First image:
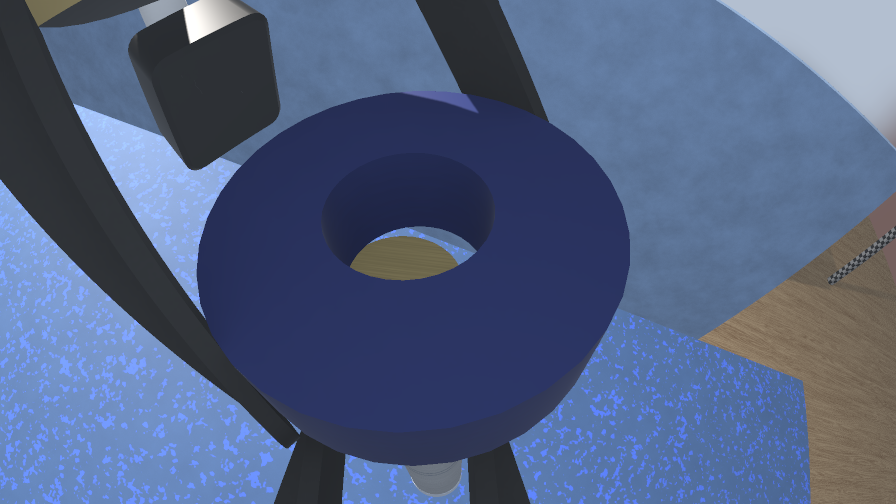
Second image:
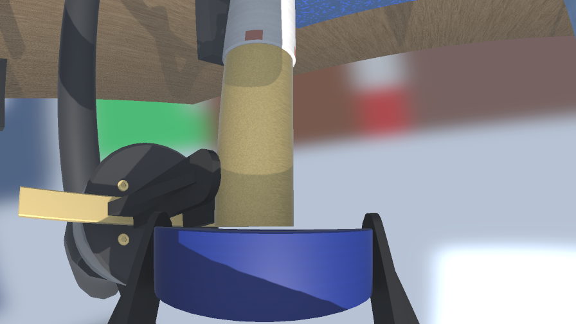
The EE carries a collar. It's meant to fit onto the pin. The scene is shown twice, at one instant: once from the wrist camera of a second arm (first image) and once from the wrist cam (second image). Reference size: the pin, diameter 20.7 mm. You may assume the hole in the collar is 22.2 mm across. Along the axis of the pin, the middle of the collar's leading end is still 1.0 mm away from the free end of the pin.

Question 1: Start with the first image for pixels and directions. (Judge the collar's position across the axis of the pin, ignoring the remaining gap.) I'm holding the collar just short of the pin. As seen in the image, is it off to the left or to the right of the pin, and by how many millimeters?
To the right, 2.9 mm
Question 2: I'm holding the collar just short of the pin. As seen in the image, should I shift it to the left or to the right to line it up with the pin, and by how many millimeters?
To the left, 2.9 mm
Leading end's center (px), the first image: (415, 280)
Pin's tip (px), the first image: (398, 286)
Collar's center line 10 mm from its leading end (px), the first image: (410, 238)
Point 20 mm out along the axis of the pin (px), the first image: (381, 193)
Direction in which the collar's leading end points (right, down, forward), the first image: [0.00, 0.61, 0.79]
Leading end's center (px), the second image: (263, 230)
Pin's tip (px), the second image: (254, 226)
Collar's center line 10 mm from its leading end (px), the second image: (263, 267)
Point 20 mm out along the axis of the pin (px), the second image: (254, 301)
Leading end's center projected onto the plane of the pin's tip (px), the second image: (263, 226)
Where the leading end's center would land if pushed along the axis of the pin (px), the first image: (416, 284)
